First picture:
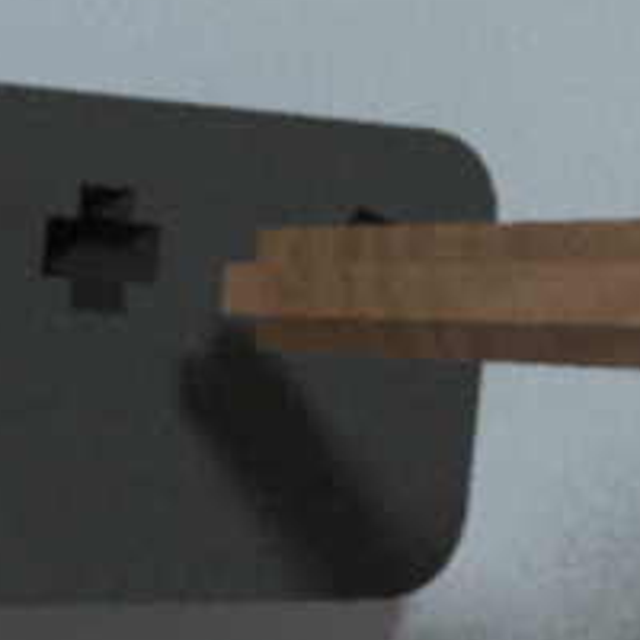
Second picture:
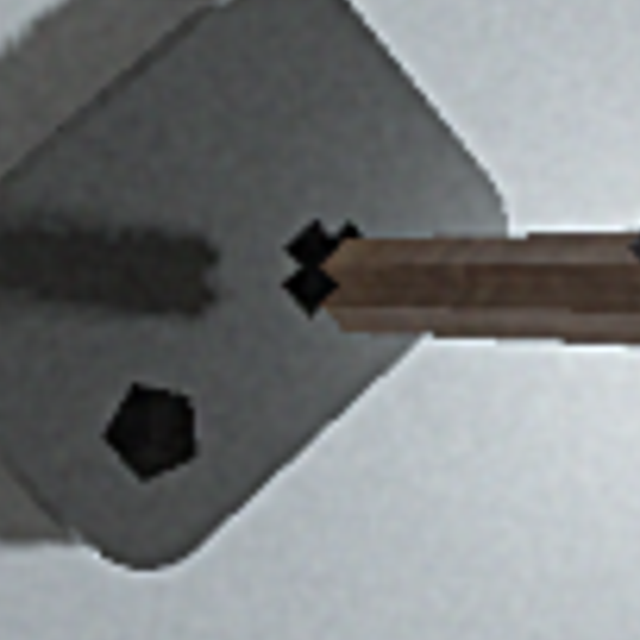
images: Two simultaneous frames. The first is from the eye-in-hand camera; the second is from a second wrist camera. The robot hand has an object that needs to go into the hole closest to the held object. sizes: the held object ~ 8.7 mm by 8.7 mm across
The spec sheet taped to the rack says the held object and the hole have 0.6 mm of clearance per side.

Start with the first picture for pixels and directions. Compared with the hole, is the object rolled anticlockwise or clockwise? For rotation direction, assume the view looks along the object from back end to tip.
anticlockwise
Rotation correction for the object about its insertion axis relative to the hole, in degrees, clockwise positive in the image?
+3
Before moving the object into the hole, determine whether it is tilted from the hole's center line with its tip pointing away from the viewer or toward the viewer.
away
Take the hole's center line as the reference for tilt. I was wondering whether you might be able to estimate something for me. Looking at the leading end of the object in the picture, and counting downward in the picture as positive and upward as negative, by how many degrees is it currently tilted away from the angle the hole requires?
+4°
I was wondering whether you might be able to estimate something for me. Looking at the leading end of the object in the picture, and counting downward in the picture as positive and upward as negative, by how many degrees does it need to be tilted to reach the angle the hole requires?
-4°
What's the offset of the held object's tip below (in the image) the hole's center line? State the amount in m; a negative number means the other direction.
0.0003
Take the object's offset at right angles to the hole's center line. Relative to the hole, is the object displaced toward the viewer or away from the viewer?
Away from the viewer
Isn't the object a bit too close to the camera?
No
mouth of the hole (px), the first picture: [102, 250]
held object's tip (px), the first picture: [278, 289]
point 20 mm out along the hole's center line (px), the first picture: [235, 276]
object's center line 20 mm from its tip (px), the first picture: [409, 291]
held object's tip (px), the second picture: [363, 286]
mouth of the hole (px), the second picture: [329, 269]
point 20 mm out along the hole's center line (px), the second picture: [391, 269]
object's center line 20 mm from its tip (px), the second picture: [465, 287]
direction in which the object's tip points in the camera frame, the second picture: [-0.54, -0.02, 0.84]
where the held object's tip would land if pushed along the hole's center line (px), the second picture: [301, 285]
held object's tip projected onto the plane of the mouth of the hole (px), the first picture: [139, 262]
